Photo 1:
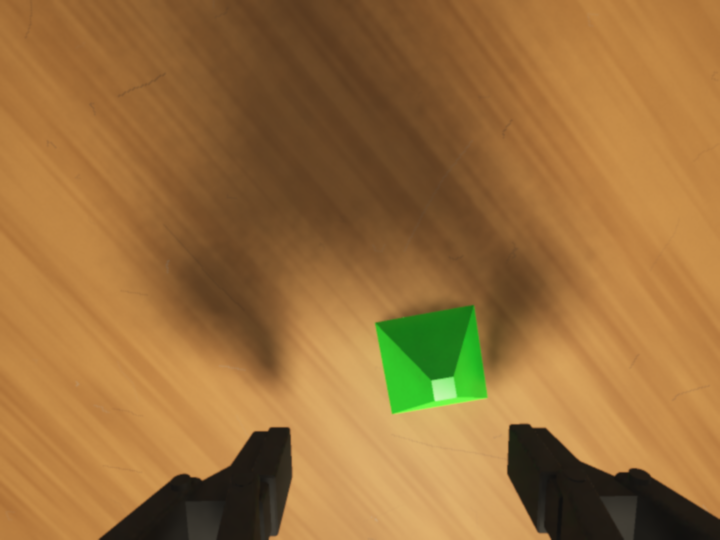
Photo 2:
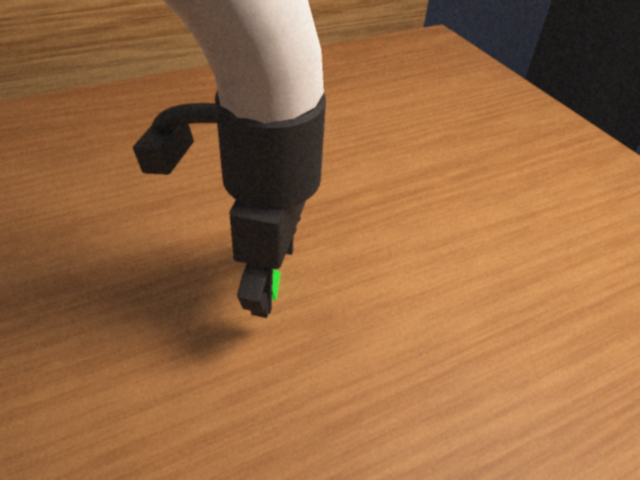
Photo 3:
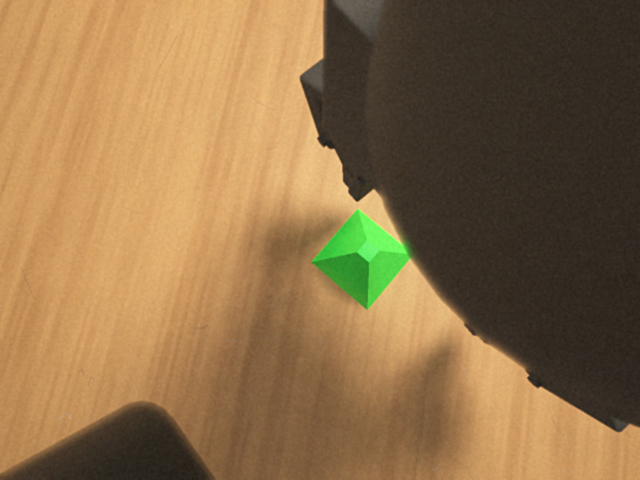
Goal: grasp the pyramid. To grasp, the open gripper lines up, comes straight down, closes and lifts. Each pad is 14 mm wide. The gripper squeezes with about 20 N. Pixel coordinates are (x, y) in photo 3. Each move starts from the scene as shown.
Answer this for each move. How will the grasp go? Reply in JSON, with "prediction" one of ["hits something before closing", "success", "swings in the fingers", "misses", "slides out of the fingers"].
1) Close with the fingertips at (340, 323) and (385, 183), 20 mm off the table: {"prediction": "slides out of the fingers"}
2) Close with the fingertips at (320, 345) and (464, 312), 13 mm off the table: {"prediction": "misses"}
